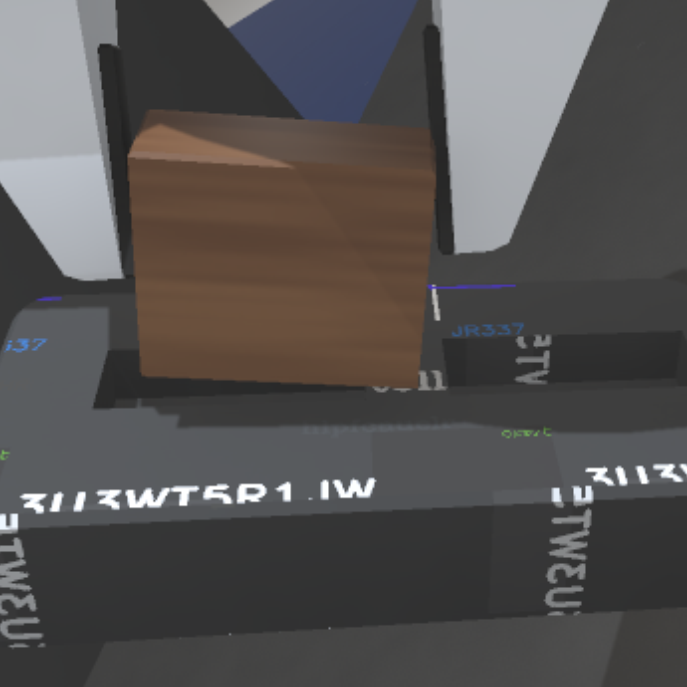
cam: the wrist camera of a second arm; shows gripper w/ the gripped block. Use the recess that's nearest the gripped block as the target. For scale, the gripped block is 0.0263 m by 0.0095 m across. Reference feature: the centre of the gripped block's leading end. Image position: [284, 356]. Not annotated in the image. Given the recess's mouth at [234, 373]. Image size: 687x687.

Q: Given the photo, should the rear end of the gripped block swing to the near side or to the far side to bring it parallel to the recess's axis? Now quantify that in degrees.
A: 1° to the far side
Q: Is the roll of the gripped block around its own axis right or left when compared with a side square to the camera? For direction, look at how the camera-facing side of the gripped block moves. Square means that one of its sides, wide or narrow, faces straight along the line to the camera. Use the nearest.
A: left
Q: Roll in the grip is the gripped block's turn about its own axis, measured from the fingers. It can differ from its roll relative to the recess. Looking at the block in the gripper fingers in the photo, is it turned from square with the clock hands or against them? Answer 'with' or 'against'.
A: with
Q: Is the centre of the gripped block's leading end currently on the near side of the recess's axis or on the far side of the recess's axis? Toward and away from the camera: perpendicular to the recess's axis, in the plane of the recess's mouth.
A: near side
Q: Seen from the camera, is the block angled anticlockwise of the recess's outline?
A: No
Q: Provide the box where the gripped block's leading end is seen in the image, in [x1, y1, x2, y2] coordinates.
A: [146, 326, 412, 388]
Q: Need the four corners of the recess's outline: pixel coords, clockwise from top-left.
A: [107, 350], [363, 341], [365, 398], [92, 409]
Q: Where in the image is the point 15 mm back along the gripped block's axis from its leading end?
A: [286, 225]
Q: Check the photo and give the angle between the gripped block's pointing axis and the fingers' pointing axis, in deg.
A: 26
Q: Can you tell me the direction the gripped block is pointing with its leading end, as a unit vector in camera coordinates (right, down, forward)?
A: [-0.11, 0.83, 0.54]
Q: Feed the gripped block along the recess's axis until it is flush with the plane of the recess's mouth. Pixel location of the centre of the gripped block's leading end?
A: [287, 399]
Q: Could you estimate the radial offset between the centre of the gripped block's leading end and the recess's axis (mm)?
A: 7.5
